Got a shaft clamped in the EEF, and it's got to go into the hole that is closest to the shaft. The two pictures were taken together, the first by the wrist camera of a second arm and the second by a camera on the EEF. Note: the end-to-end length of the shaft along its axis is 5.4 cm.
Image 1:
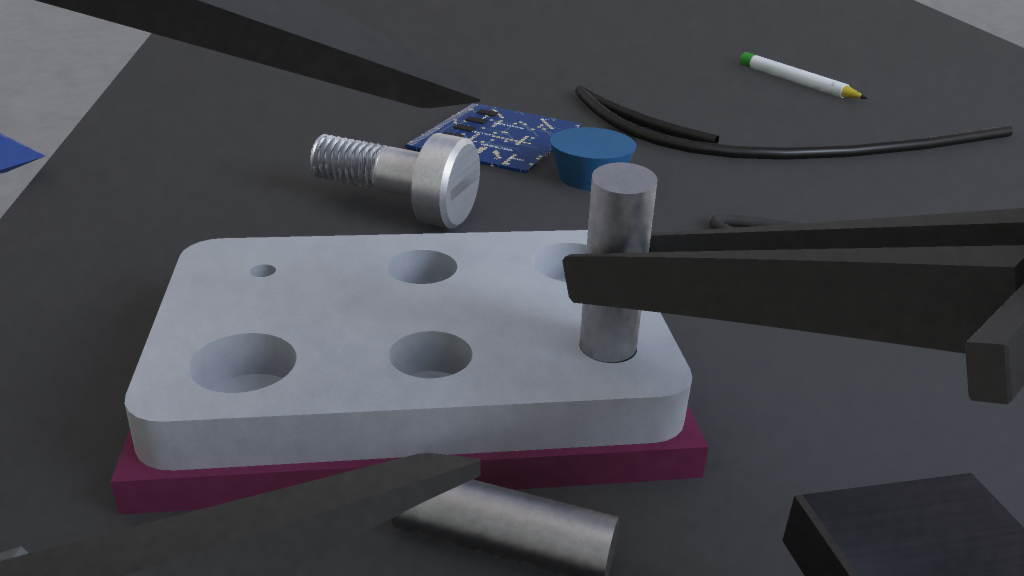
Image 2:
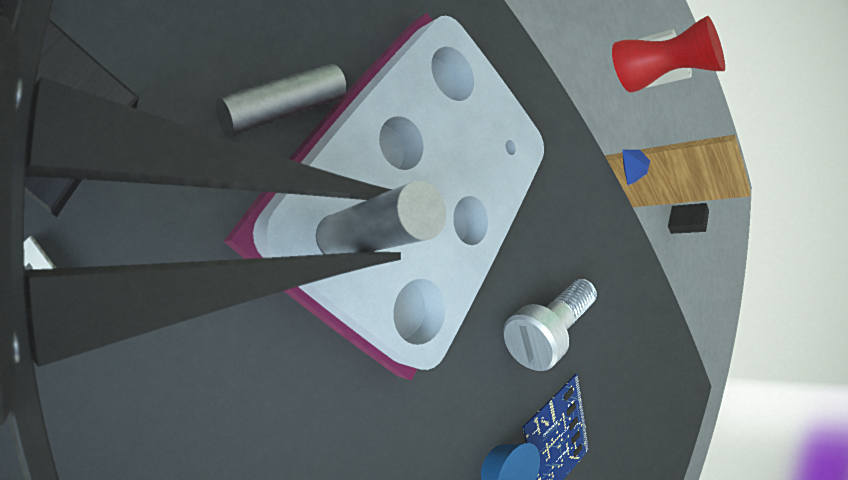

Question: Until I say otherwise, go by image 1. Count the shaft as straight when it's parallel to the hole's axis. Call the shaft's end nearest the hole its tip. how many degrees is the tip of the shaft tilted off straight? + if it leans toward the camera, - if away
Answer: -6°

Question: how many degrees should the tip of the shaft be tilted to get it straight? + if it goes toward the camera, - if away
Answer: +6°

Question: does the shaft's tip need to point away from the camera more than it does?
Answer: no
